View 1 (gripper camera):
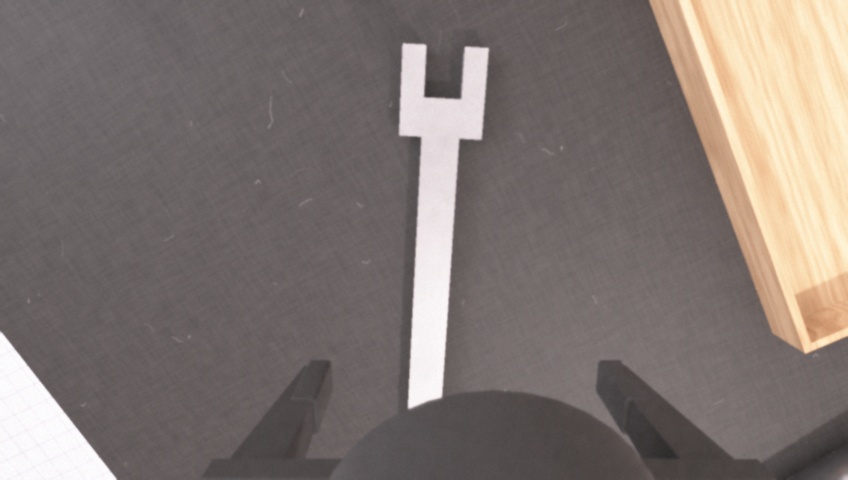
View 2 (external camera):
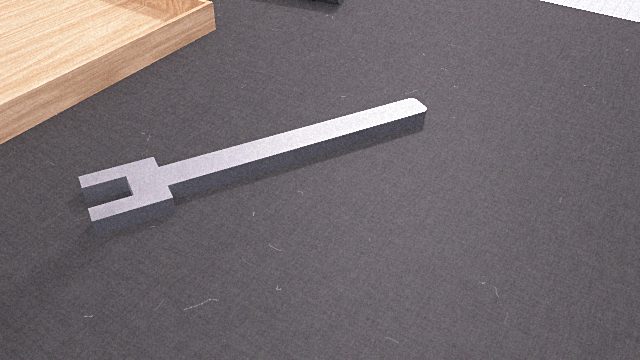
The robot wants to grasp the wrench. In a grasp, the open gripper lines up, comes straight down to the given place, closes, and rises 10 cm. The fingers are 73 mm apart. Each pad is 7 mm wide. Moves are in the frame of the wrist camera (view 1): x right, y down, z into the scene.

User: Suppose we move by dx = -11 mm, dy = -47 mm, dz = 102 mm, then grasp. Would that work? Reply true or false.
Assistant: true

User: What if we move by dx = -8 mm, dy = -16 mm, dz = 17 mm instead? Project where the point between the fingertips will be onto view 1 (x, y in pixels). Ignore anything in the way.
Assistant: (433, 309)

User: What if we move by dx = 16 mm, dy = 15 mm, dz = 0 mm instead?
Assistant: (521, 431)

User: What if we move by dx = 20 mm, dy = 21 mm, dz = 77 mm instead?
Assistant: (495, 373)

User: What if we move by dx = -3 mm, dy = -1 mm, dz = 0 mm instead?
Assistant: (454, 373)
